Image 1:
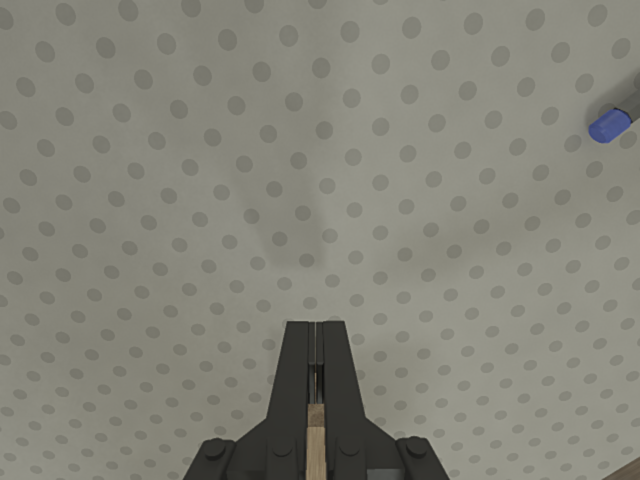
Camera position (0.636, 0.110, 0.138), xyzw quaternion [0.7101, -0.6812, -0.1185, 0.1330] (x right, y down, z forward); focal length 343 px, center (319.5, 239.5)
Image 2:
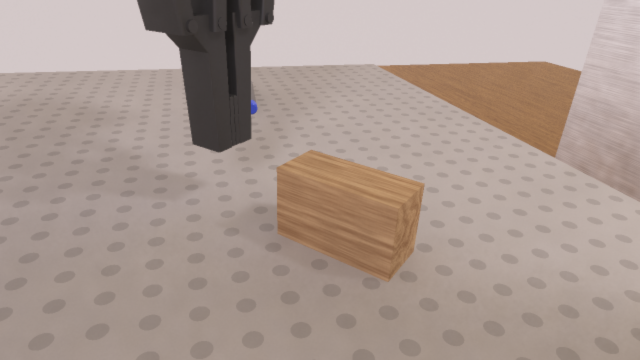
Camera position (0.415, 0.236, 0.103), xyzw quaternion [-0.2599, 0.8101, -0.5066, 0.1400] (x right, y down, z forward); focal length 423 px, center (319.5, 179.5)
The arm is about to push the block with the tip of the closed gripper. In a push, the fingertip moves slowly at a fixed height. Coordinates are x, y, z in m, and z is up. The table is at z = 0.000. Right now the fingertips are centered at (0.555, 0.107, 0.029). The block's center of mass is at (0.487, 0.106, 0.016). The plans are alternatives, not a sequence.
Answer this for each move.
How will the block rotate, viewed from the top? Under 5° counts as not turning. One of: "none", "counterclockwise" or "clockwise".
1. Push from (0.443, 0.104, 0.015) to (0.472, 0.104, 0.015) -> none
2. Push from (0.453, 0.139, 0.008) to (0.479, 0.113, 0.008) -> counterclockwise
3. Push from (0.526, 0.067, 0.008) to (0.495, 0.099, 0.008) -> counterclockwise
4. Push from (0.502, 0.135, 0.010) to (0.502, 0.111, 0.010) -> clockwise
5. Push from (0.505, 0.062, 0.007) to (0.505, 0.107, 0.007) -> counterclockwise
